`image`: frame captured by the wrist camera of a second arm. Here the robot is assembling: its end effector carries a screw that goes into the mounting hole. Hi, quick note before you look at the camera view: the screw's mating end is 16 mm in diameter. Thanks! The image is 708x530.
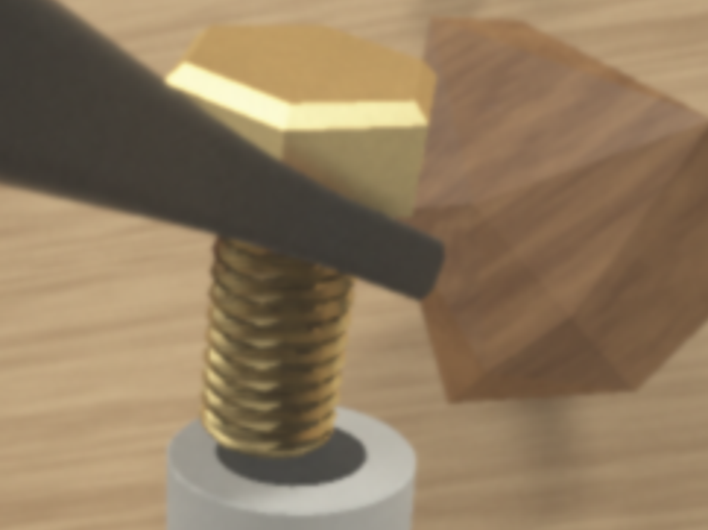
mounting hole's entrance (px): (291, 451)
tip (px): (266, 423)
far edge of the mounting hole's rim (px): (291, 419)
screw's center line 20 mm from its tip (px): (285, 265)
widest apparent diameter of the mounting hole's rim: 152 px
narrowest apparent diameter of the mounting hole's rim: 67 px
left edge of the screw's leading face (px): (204, 417)
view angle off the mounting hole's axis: 64 deg
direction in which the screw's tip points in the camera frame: [-0.12, 0.79, 0.60]
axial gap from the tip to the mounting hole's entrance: 1.3 mm
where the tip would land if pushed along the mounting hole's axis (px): (266, 433)
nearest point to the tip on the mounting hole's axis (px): (291, 441)
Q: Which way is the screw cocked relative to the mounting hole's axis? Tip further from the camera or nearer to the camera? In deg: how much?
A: 8 deg further
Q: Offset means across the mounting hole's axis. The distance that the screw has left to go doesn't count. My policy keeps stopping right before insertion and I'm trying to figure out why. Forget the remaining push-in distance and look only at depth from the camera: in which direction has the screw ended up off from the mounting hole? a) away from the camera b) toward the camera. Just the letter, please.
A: a
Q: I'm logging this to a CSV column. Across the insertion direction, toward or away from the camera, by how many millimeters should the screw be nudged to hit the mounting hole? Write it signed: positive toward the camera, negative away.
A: 4.6
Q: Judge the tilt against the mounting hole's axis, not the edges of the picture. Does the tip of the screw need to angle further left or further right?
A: Further right
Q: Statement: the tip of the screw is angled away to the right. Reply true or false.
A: false
